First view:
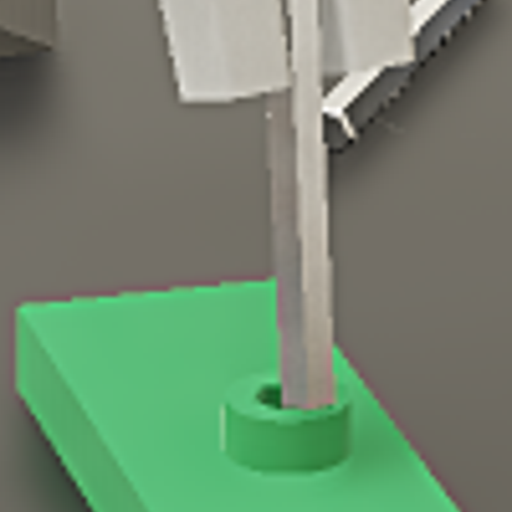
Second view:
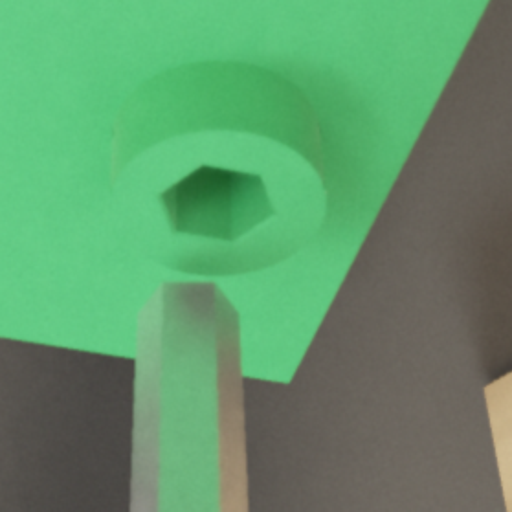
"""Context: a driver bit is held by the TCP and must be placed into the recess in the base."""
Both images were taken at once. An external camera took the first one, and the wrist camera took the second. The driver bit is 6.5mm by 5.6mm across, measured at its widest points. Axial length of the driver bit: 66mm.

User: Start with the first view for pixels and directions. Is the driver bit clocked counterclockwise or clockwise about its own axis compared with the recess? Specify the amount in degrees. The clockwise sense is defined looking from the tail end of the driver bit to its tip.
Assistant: 15° counterclockwise
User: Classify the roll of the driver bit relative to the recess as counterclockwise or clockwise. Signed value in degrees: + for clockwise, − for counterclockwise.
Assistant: -15
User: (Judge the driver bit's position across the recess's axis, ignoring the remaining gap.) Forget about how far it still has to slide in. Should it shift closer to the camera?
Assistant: No
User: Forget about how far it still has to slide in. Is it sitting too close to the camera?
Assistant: Yes
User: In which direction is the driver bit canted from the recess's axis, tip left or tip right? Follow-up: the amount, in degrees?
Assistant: 3° right
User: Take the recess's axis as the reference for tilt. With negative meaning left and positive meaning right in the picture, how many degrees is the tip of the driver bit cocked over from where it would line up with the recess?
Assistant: 3°
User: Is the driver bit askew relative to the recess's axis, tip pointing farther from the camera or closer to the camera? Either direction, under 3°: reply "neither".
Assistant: closer
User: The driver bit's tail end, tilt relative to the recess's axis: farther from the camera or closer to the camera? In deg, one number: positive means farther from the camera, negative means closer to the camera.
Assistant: 5
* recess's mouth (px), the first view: (287, 395)
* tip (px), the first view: (308, 403)
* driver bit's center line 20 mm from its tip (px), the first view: (299, 218)
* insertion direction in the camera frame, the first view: [0.00, 0.89, 0.45]
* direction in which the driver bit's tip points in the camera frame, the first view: [0.05, 0.93, 0.36]
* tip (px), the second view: (188, 308)
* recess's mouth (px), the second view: (217, 206)
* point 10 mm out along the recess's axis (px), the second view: (220, 340)
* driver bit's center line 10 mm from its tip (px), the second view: (188, 436)
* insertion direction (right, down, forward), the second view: [0.00, -0.62, 0.78]
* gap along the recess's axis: 2.3 mm
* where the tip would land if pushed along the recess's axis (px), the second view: (188, 280)
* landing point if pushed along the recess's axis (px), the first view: (308, 423)
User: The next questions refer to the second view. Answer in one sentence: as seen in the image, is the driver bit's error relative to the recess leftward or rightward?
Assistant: Its error is leftward.
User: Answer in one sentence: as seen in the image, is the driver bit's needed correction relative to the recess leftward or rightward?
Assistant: Its needed correction is rightward.
